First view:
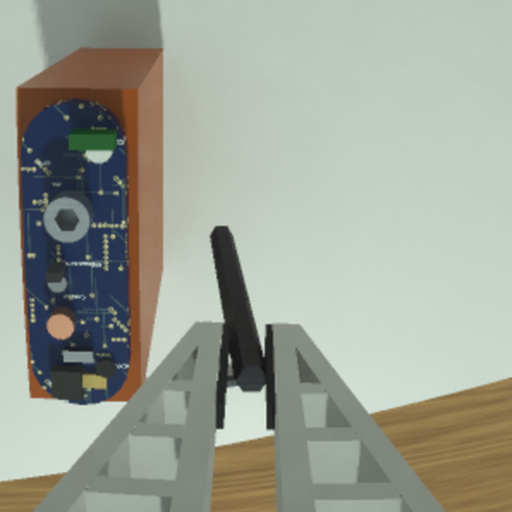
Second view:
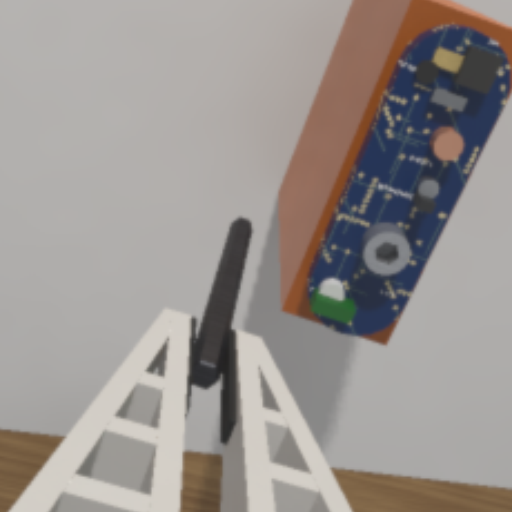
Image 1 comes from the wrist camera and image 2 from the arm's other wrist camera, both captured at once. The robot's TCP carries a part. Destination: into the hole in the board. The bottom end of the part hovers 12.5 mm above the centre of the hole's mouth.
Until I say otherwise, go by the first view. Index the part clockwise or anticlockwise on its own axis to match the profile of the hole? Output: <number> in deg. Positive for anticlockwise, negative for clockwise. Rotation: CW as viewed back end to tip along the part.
0
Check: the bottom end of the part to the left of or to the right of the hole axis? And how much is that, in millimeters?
Right, 33.8 mm
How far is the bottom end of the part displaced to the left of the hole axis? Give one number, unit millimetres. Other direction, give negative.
-33.8
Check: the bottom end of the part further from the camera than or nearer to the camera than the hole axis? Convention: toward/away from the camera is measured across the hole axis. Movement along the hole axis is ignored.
Nearer
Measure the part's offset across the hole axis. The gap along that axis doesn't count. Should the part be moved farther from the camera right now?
Yes
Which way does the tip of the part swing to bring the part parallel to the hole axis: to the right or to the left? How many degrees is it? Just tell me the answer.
Right, 3°
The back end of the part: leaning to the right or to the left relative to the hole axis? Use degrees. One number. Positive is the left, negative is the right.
-3
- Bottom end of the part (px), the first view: (221, 235)
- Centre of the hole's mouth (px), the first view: (66, 220)
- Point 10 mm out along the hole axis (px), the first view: (59, 232)
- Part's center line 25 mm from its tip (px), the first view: (229, 274)
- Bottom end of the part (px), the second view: (241, 226)
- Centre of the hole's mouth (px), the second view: (387, 253)
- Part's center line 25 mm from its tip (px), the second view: (231, 267)
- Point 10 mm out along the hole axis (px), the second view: (392, 269)
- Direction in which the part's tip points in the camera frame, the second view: [0.14, -0.42, 0.90]
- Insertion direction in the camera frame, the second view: [0.09, -0.44, 0.89]
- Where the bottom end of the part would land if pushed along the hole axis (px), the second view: (243, 209)
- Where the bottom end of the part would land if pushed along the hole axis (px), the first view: (220, 219)
